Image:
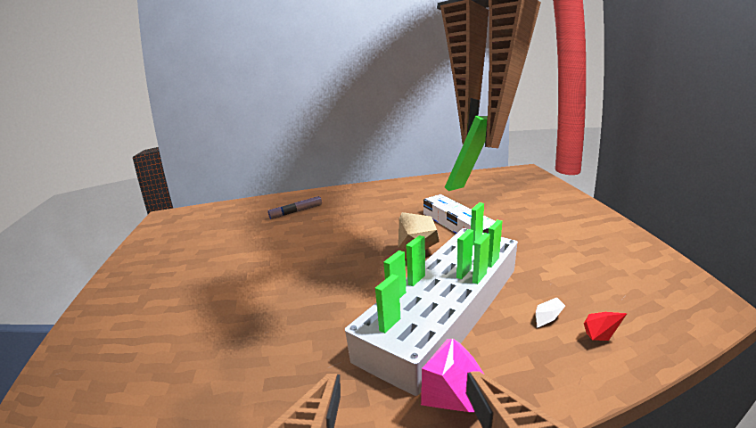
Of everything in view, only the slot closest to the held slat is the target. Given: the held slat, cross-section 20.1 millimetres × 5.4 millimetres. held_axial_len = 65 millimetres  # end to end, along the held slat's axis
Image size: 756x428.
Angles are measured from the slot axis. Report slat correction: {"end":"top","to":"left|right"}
{"end":"top","to":"left"}
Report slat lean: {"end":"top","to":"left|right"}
{"end":"top","to":"right"}
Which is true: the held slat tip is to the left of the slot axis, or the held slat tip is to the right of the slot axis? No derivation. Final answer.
Right
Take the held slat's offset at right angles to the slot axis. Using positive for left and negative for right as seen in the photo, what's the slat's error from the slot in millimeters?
-4 mm
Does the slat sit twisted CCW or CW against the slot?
It sits twisted 13° CW.
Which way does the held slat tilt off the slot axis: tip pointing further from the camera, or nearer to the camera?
Further
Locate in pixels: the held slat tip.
[454, 187]
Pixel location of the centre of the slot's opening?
[448, 268]
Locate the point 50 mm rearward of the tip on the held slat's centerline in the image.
[478, 134]
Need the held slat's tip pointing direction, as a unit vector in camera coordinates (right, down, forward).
[-0.27, 0.76, 0.59]
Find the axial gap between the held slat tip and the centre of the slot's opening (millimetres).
79 mm
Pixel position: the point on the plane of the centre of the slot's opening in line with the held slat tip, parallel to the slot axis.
[452, 269]
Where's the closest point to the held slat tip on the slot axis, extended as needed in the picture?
[449, 186]
